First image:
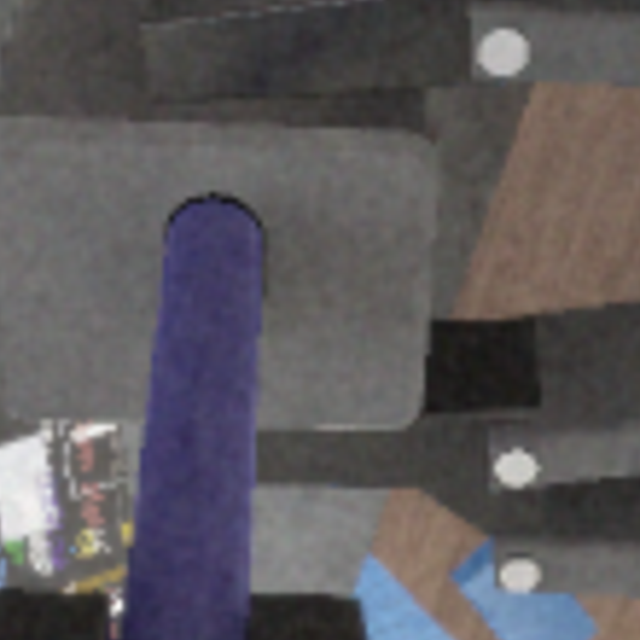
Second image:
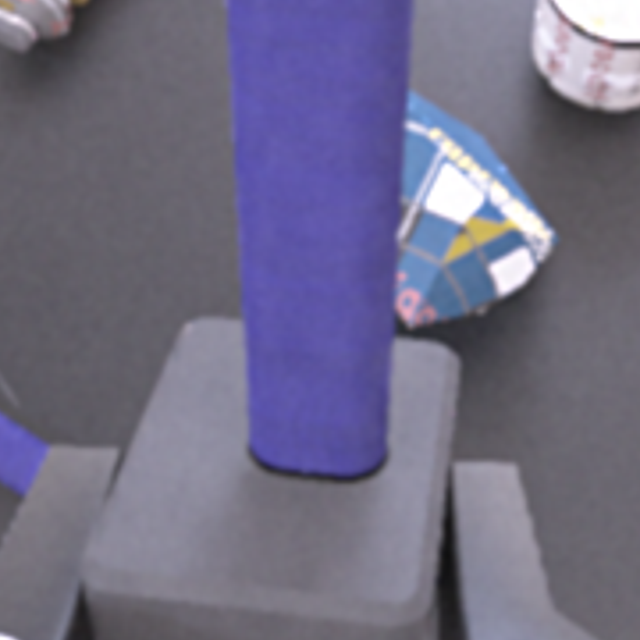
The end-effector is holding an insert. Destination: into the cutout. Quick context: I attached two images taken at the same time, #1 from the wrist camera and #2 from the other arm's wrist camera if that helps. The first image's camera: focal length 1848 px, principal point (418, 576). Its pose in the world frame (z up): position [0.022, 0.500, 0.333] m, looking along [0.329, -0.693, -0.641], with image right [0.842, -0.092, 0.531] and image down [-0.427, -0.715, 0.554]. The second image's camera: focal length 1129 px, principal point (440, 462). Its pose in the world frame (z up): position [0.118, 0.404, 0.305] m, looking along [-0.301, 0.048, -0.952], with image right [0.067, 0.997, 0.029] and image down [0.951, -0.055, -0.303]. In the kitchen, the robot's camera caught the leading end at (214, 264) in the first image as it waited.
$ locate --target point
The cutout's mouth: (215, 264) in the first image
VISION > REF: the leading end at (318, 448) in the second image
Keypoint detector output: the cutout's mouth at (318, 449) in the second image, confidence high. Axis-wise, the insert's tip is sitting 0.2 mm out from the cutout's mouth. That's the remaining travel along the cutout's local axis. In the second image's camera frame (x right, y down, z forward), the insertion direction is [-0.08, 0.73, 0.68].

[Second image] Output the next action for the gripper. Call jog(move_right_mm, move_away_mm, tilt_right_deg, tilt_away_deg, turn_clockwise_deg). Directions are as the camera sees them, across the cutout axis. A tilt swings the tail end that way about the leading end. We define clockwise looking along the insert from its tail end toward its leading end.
jog(0.0, 0.0, 0, 0, 0)

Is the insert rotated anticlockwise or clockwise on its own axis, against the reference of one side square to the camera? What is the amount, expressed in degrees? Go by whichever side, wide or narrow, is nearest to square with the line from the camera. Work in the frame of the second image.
Clockwise, 9°

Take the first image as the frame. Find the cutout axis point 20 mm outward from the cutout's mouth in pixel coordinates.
(206, 373)

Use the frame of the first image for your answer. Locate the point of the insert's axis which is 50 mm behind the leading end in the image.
(190, 581)

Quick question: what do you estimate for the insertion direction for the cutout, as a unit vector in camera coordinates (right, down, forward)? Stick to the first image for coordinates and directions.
[-0.05, -0.63, 0.78]

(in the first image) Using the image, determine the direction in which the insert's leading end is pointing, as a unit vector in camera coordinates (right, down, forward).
[-0.05, -0.63, 0.78]

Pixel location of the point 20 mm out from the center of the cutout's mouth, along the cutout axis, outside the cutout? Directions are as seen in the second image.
(319, 298)

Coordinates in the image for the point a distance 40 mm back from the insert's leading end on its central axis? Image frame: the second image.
(320, 104)

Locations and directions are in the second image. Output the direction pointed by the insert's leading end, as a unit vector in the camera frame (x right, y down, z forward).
[-0.08, 0.73, 0.68]

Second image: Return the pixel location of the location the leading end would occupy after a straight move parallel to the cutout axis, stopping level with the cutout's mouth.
(318, 449)

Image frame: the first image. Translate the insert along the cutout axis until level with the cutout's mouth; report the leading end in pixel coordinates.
(215, 264)
